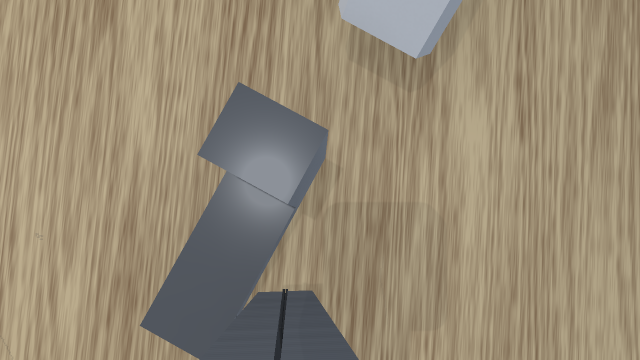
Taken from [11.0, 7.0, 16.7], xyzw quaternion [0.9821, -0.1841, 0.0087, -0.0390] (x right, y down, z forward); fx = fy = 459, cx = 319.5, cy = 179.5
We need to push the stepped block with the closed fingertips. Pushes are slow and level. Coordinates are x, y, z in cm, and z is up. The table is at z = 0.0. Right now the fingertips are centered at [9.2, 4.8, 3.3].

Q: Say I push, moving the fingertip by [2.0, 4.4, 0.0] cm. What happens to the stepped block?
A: It slides, and turns counterclockwise by about 30° (seen from above).

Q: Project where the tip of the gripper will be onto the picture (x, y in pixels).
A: [298, 145]

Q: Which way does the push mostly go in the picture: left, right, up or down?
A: up

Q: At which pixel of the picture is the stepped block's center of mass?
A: [249, 208]

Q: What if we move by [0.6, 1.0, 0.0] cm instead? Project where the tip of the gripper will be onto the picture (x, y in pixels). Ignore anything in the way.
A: [295, 271]

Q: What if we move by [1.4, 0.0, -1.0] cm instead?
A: [332, 288]

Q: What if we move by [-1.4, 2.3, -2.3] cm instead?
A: [228, 248]

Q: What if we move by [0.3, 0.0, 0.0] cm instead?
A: [296, 308]
